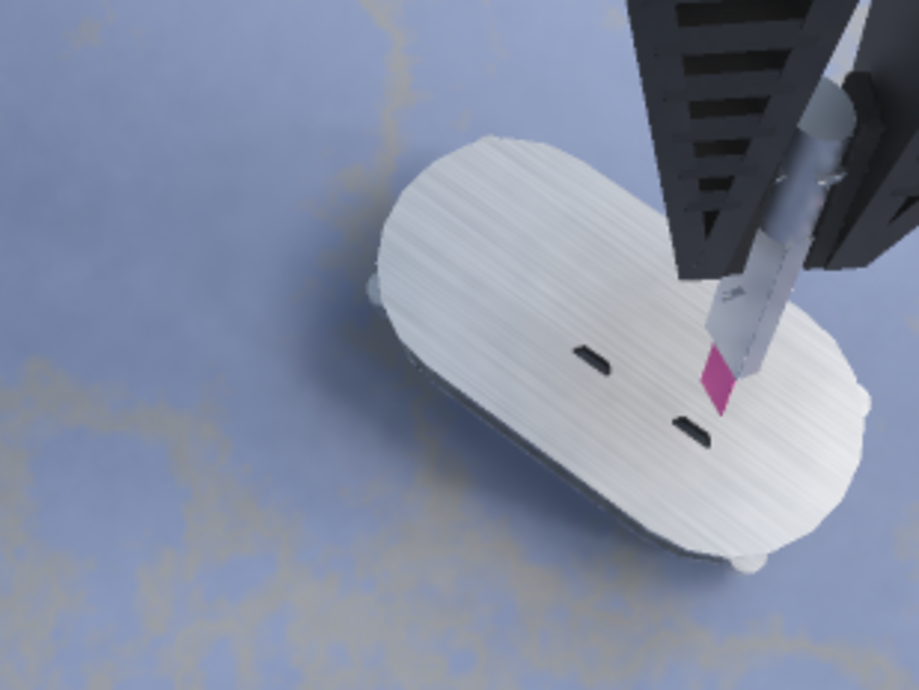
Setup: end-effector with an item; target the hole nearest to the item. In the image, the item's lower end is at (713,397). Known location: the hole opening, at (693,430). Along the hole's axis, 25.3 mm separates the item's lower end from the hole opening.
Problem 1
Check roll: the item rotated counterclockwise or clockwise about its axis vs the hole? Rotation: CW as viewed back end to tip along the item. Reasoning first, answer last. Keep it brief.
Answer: Across its tip, its midline runs from (703,379) to (724,415)
Matched to the hole, that would run from (695,385) to (732,409)
So it's rolled about 29° clockwise
Final answer: clockwise
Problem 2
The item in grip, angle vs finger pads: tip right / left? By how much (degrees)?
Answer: 0 deg
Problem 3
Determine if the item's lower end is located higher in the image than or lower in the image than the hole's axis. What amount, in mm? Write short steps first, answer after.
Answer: Tip at (713,397), hole at (693,430)
Gap along the axis ≈ 25.3 mm
Pushed straight in, it lands at (692,429)
Its miss has a component of 1.1 px up in the image
Scale that way ≈ 7.75 px/mm
Offset = 1.1 / 7.75 = 0.1 mm
Final answer: higher, 0.1 mm
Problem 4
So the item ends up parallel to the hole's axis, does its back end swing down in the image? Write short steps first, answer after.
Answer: Tip at (713,397)
50 mm back along its center line: (802,150)
If it were straight, that would be at (782,296)
The difference has a component of 151.5 px up in the image
At about 11.63 px/mm, that's 151.5 / 11.63 = 13.0 mm
Its back end leans asin(13.0 / 50) = 15° that way, so its tip points down in the image
Final answer: yes
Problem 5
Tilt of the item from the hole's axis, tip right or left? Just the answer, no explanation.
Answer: left
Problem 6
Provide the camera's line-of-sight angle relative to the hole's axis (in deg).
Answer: 10 deg
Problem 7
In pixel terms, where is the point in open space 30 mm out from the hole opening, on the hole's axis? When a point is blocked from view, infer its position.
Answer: (720,391)
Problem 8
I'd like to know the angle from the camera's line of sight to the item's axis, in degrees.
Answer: 26 deg
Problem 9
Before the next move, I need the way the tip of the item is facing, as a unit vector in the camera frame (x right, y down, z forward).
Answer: [0.01, 0.53, 0.85]
